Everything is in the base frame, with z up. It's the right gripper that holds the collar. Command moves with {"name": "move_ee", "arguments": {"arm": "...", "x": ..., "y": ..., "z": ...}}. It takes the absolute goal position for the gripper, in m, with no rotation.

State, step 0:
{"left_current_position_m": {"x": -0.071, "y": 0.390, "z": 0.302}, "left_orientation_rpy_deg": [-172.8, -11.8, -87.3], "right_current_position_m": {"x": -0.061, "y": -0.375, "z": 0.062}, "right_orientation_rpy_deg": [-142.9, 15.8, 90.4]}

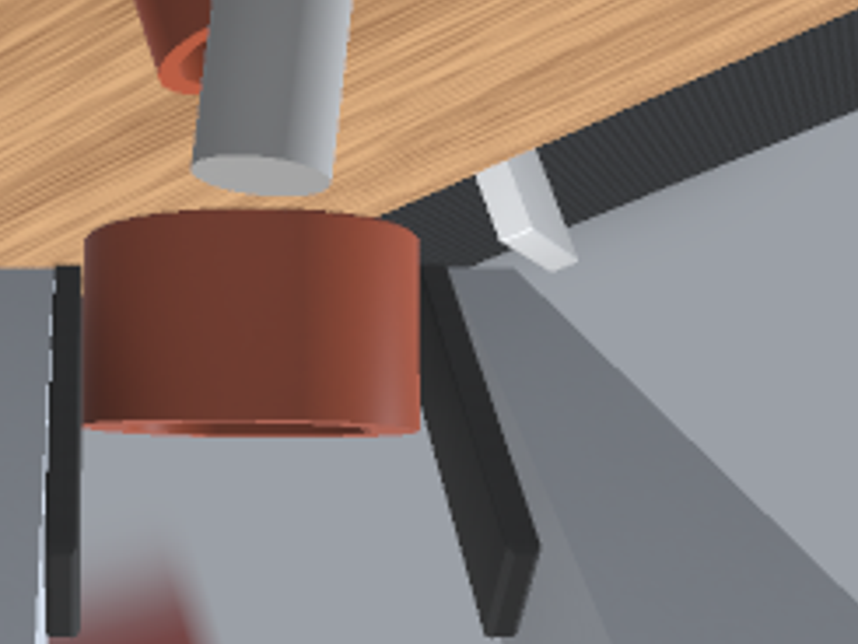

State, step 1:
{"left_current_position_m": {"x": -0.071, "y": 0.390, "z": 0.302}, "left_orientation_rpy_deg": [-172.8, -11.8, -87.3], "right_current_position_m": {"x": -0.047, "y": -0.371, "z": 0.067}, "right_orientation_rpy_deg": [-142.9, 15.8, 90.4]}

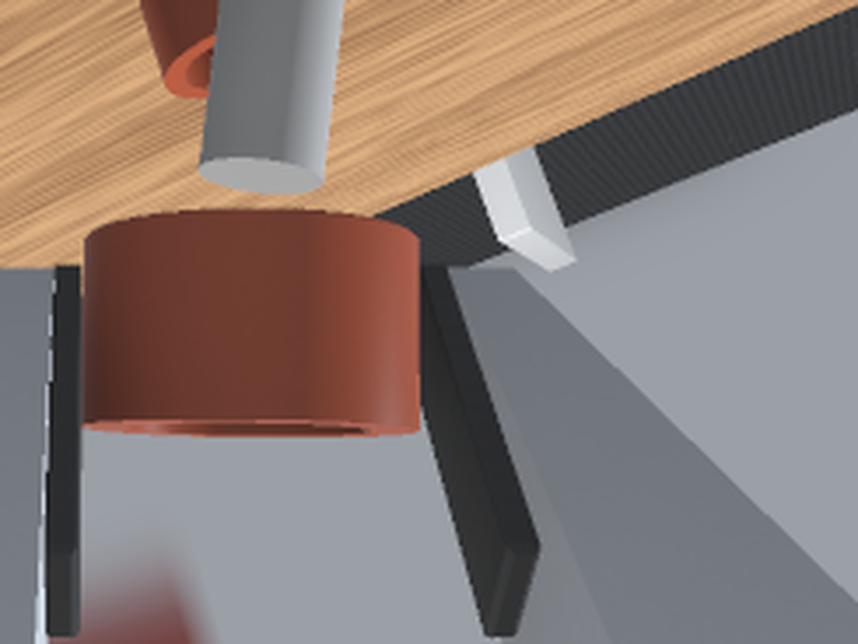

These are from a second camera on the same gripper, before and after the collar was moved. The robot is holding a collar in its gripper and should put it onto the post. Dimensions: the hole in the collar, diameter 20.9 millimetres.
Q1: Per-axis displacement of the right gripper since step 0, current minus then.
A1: {"x": 0.014, "y": 0.004, "z": 0.005}

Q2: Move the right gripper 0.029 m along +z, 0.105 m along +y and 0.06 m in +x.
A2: {"name": "move_ee", "arguments": {"arm": "right", "x": 0.013, "y": -0.266, "z": 0.096}}
